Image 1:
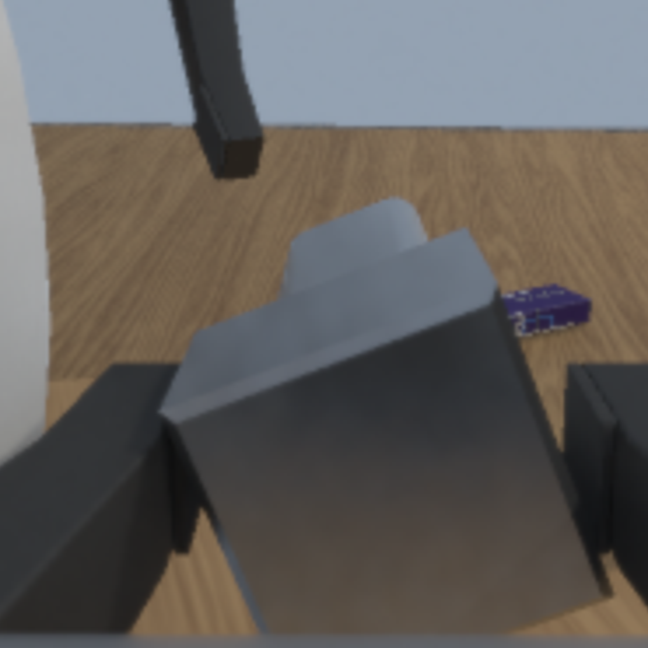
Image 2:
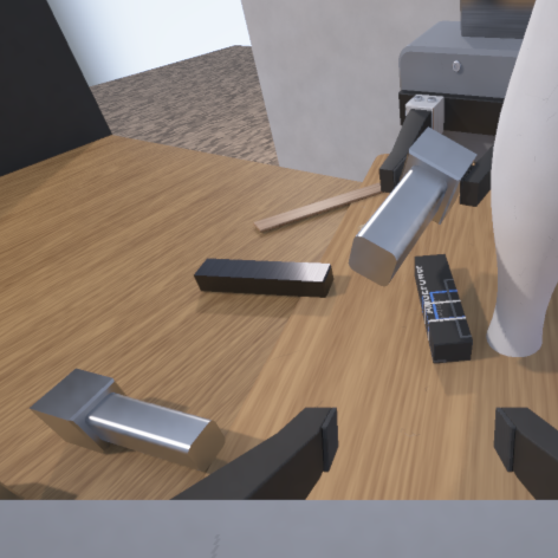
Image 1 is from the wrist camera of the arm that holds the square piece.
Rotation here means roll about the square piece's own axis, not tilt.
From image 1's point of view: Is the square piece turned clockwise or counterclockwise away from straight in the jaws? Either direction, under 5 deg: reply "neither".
counterclockwise

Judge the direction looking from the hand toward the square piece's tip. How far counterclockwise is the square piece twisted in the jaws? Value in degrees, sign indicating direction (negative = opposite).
21.6

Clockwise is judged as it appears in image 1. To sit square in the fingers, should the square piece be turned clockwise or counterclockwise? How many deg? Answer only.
21.6 deg clockwise
